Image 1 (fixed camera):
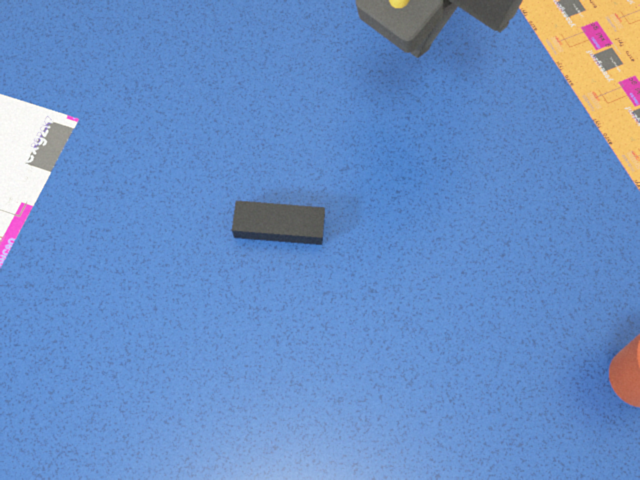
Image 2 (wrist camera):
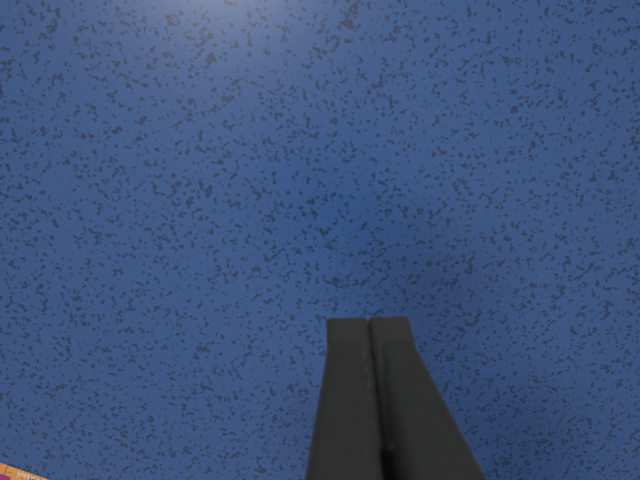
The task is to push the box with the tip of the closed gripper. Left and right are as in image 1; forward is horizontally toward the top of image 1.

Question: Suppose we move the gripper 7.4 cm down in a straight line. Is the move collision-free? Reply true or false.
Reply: true
